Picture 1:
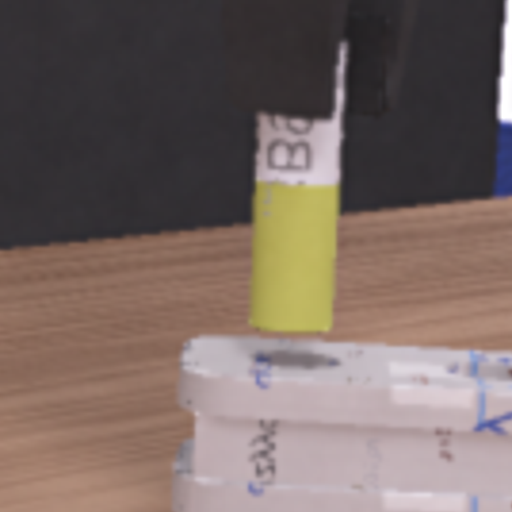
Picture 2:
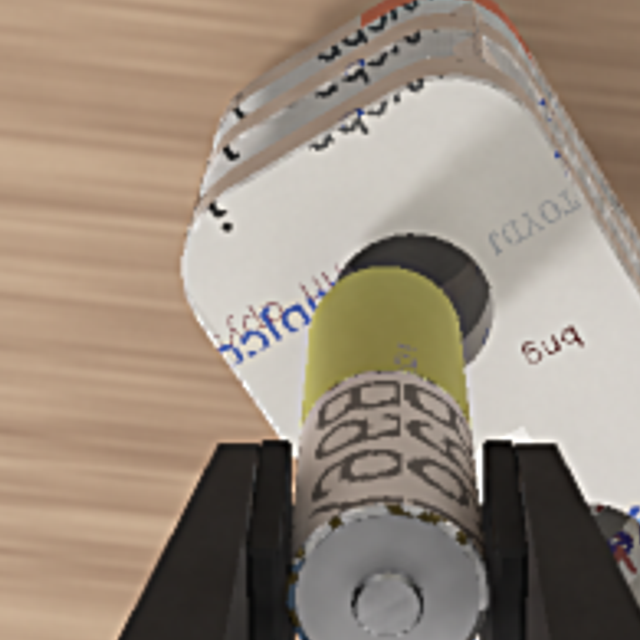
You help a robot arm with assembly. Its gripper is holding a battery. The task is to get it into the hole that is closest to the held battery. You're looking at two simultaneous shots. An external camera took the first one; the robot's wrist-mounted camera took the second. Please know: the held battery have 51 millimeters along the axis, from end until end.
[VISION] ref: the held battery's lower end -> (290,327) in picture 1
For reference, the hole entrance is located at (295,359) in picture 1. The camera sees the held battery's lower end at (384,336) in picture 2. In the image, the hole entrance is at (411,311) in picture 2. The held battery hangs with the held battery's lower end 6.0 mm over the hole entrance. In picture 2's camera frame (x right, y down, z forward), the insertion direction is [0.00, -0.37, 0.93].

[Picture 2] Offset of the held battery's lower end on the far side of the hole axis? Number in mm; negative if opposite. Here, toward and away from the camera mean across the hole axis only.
0.1
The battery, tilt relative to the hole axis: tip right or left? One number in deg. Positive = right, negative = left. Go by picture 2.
0
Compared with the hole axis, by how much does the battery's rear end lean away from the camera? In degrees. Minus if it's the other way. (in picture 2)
-1
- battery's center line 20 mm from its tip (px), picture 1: (295,212)
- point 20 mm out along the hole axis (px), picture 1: (302,245)
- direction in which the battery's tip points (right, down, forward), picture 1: [-0.06, 0.99, 0.13]
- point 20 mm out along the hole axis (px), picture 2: (414,396)
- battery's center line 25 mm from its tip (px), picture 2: (386,448)
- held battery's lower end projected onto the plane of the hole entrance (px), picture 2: (384,312)
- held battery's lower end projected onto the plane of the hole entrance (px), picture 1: (288,361)
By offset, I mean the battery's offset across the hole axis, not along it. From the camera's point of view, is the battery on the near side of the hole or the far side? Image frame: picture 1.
The near side.
